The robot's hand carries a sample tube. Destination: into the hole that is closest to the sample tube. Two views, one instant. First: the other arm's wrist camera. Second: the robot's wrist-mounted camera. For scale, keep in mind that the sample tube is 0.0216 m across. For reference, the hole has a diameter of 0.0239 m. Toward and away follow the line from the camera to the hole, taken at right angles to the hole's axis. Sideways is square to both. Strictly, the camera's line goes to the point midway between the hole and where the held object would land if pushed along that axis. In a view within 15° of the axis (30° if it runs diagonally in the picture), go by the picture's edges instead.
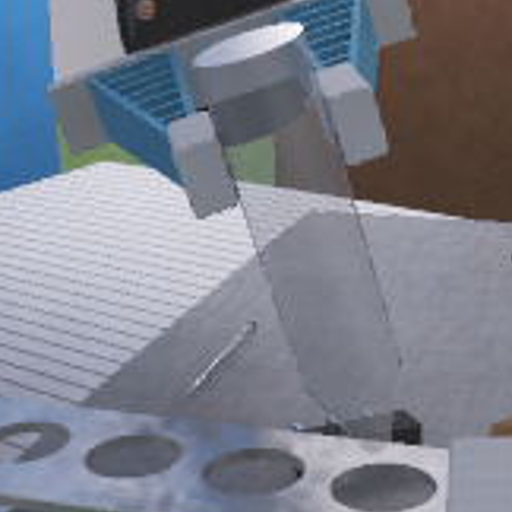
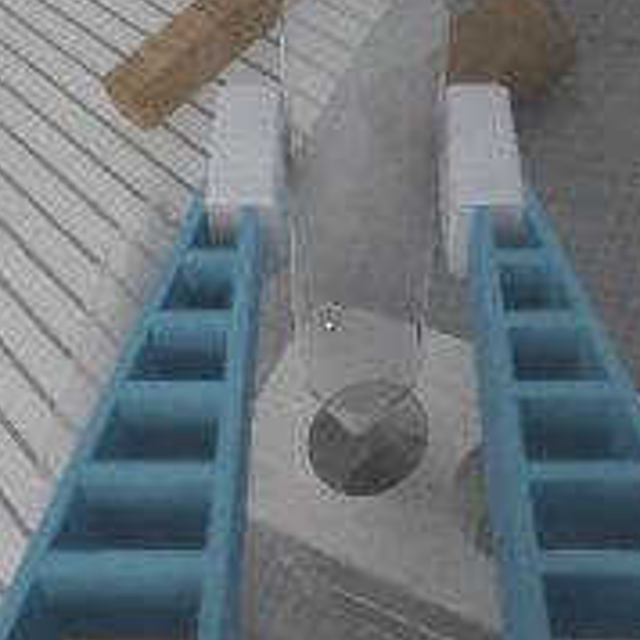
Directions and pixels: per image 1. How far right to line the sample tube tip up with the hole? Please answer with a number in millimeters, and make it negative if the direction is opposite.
1.1
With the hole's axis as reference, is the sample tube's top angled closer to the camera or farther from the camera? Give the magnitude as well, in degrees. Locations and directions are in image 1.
7° closer
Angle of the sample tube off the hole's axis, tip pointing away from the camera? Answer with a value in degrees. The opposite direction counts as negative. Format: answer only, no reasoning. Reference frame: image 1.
7
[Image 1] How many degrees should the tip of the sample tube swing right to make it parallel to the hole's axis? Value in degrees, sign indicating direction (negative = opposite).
-15
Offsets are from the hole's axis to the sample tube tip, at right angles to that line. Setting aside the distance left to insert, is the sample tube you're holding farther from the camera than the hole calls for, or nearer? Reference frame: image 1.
Farther
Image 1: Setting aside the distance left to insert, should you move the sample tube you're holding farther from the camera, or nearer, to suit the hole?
Nearer
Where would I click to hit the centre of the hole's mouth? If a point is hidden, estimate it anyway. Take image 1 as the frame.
[383, 487]
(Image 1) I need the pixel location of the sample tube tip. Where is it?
[377, 446]
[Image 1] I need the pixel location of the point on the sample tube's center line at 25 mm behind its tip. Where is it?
[345, 348]
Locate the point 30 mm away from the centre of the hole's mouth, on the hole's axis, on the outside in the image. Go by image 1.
[380, 359]
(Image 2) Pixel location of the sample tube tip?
[358, 421]
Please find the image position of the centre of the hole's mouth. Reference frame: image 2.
[367, 435]
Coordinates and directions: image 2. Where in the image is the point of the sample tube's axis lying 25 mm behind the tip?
[359, 338]
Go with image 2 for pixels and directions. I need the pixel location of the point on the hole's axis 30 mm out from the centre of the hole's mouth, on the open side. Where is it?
[322, 354]
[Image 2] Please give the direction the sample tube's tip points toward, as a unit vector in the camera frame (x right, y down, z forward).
[0.00, 0.74, 0.67]
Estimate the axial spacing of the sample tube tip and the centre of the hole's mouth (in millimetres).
9.1
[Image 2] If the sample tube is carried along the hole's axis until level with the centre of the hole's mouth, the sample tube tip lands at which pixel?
[371, 444]
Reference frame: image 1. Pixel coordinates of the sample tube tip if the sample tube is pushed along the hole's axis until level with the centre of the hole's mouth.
[378, 483]
